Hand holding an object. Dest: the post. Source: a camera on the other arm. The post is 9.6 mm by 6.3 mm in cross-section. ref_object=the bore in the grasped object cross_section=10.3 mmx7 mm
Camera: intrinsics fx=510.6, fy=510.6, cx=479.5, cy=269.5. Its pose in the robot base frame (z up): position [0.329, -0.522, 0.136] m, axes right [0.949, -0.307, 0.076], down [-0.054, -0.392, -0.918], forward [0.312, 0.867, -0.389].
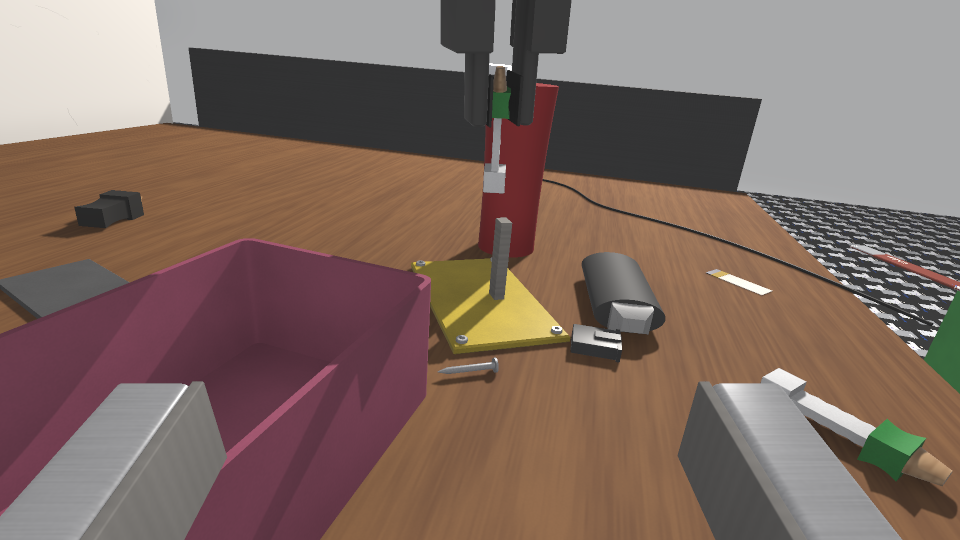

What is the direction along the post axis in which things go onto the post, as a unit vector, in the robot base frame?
[0.00, 0.00, -1.00]
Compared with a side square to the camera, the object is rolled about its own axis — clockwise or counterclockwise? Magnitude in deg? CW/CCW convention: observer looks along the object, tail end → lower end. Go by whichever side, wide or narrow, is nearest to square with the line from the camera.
0.9° clockwise
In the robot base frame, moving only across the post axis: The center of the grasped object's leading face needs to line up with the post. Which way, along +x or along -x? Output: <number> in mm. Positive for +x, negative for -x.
-1
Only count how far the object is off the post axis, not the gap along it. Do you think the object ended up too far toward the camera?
No
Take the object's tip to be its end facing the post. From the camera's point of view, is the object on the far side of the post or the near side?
The far side
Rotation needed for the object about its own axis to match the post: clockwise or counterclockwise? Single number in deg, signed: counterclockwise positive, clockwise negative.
+20.9
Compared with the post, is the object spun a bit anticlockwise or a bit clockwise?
clockwise
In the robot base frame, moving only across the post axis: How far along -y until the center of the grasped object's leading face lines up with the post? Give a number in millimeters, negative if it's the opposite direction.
+23
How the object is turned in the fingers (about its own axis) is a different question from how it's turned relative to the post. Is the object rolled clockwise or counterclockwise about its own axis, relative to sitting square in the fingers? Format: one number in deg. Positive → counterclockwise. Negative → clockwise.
-20.2
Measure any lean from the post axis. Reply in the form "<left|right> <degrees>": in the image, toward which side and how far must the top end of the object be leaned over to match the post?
right 1.8
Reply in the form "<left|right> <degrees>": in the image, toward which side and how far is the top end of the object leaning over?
left 1.8
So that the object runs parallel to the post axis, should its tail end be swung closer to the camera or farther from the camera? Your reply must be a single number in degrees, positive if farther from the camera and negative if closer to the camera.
+6.5
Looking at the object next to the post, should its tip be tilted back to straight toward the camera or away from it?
Its tip should be tilted back toward the camera.
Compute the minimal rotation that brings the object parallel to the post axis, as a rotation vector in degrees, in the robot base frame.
[-5, 4, 0]
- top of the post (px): x=504, y=220
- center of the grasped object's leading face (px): x=494, y=188
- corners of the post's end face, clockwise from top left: x=495, y=217, x=506, y=217, x=512, y=222, x=501, y=223
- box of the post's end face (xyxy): [495, 217, 512, 223]
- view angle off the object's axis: 69.8°
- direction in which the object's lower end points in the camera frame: [-0.04, 0.87, 0.49]
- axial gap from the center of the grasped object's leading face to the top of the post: 12 mm
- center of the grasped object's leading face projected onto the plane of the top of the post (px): x=492, y=208
